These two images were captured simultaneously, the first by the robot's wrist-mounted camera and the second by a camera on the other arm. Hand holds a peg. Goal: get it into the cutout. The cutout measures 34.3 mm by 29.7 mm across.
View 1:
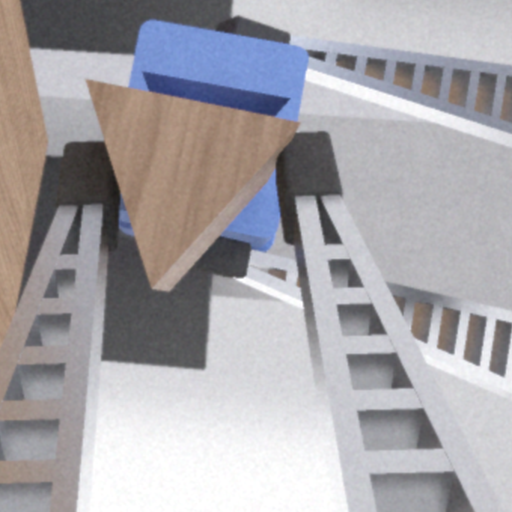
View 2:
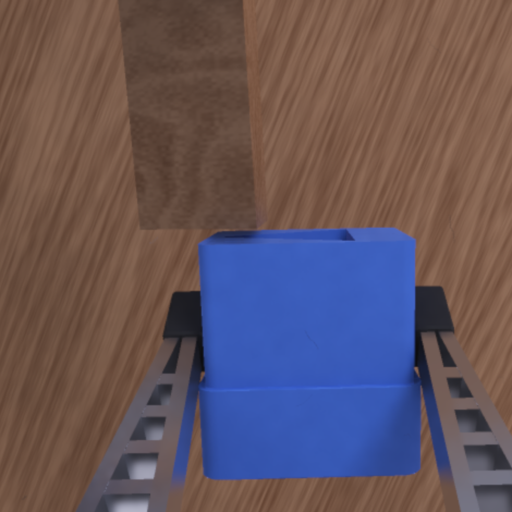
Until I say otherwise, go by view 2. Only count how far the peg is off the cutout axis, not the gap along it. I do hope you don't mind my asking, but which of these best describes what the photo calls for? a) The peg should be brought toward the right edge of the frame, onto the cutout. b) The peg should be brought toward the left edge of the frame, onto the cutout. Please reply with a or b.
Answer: a
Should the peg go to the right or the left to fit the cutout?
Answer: It should go to the right.
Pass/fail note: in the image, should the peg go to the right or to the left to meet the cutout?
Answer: To the right
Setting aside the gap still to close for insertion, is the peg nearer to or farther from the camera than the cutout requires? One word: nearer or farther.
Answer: farther
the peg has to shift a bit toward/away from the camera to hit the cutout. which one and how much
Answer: toward, 2.2 mm
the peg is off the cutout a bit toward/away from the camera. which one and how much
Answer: away, 2.2 mm
